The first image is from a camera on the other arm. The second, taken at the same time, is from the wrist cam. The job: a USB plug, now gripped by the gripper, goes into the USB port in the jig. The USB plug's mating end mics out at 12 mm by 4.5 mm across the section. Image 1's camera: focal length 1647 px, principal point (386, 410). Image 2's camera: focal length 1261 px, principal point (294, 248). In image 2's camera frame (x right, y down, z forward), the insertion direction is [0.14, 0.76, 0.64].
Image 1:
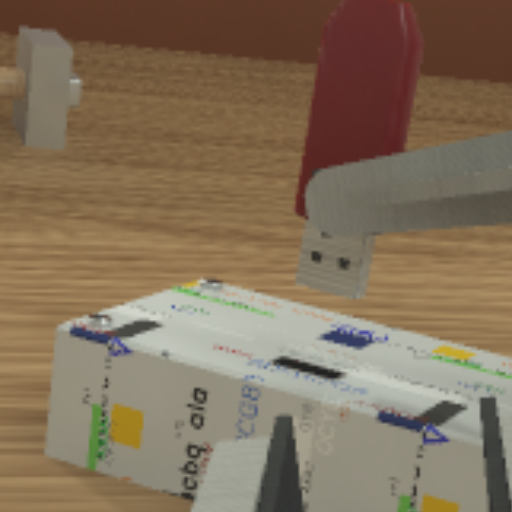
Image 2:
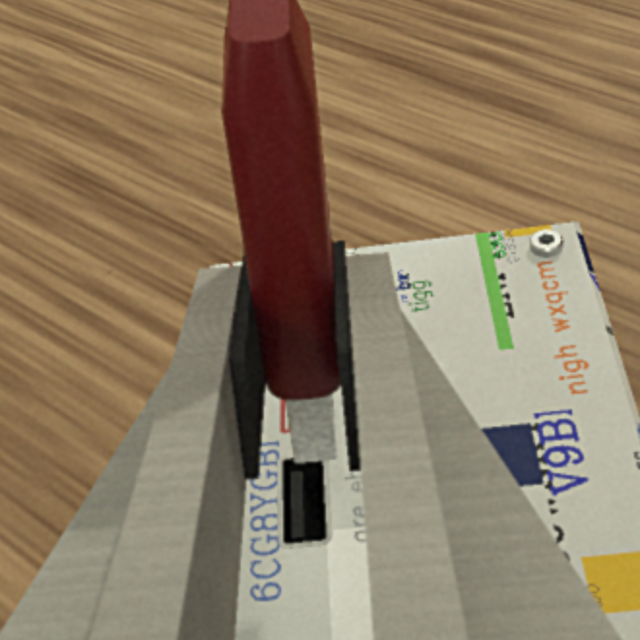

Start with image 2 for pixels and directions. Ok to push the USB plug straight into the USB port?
Not yet. Swing the USB plug's top 2 deg to the left, pivoting on its tip. Move the USB plug 2.8 mm to the left and 1.2 mm away from the viewer. Then guide it straight in.
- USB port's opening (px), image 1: (307, 368)
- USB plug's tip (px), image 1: (330, 290)
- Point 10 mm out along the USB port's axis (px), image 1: (315, 314)
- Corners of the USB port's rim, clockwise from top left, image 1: (270, 362), (283, 357), (345, 374), (333, 379)
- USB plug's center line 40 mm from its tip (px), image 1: (369, 62)
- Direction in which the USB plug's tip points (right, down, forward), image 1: [-0.17, 0.95, 0.28]
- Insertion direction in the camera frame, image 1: [-0.15, 0.94, 0.31]
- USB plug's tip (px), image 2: (313, 419)
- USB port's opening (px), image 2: (303, 498)
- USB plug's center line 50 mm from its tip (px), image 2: (260, 13)
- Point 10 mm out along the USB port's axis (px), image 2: (291, 441)
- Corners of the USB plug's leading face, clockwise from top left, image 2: (291, 380), (332, 377), (337, 461), (294, 464)
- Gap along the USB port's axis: 14.1 mm
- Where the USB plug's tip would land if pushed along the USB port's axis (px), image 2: (329, 501)
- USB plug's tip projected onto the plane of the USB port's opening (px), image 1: (319, 366)
